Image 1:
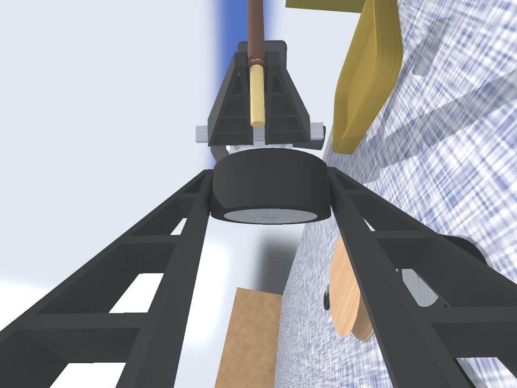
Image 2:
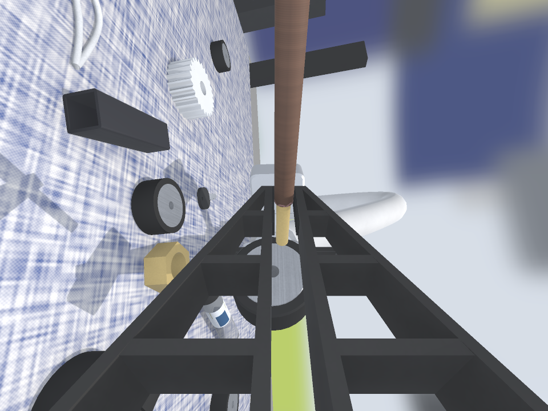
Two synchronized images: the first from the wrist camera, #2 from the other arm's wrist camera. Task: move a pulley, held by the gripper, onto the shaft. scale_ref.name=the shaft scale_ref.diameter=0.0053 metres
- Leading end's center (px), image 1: [270, 171]

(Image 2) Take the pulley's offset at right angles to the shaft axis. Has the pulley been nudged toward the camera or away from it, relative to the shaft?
Toward it

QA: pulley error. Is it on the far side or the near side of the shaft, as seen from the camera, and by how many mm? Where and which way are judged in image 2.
Near side, 6 mm
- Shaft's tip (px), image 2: [282, 241]
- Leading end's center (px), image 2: [272, 271]
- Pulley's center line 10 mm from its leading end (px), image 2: [273, 281]

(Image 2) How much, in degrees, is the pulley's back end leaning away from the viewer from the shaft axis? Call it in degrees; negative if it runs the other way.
0
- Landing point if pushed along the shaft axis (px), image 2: [272, 252]
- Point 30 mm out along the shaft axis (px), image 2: [280, 274]
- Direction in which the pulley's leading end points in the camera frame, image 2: [-0.03, -0.70, -0.72]
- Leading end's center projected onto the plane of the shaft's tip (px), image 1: [268, 132]
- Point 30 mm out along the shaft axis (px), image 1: [259, 204]
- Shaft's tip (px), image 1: [257, 124]
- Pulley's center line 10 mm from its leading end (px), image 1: [270, 197]

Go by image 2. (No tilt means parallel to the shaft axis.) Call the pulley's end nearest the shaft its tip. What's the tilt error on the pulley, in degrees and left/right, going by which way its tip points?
2° left

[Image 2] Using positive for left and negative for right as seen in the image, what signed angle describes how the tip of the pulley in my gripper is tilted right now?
2°
